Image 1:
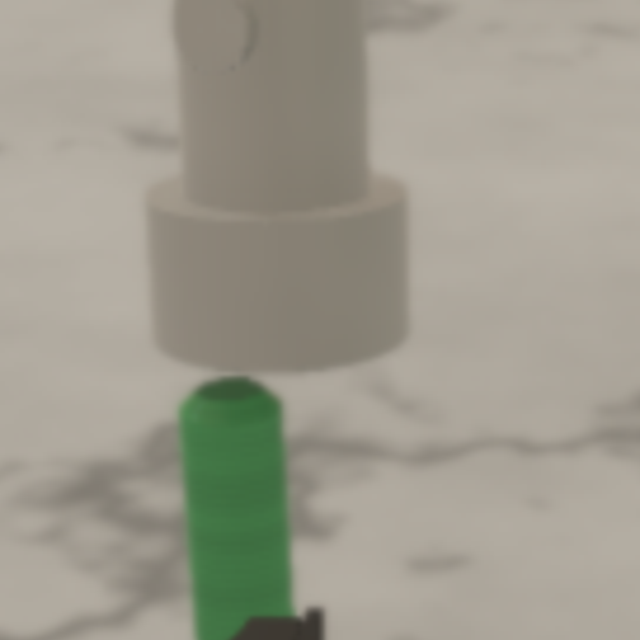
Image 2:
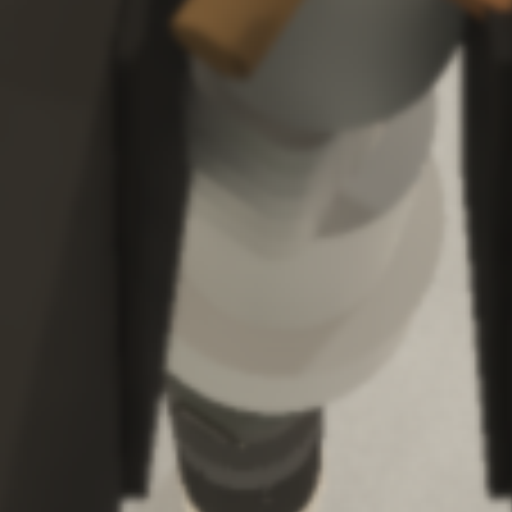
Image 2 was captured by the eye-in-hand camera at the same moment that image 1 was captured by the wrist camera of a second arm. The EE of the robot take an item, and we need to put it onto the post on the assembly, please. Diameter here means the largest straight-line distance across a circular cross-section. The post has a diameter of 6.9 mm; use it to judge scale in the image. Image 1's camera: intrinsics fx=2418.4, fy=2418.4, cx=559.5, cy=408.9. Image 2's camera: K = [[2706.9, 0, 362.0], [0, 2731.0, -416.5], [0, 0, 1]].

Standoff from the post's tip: 2.5 mm
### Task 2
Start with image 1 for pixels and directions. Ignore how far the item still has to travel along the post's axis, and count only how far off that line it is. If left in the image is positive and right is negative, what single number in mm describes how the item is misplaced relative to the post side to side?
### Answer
-3.6 mm
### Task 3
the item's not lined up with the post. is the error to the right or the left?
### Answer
to the right
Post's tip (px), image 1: x=229, y=388
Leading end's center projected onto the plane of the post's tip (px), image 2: x=275, y=267
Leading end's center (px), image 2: x=274, y=256
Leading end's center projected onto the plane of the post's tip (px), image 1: x=283, y=372
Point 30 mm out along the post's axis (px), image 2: x=217, y=31
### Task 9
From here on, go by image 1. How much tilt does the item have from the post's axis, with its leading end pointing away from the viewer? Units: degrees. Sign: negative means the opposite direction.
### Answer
-3.2
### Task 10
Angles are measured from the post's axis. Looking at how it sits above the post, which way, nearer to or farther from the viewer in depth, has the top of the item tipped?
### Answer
Away from the viewer
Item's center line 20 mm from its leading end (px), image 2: x=295, y=158
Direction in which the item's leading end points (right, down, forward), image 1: [0.00, 0.95, 0.31]
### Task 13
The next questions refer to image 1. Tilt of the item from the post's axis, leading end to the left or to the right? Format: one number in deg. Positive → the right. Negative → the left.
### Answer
-1.3
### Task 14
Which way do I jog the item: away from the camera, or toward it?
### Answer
toward
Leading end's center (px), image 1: x=281, y=337
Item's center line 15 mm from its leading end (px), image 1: x=274, y=112
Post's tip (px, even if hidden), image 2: x=231, y=206
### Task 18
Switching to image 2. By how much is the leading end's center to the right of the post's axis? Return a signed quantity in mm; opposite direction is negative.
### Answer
2.6
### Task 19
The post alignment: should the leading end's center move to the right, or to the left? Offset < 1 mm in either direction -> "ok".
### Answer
Left
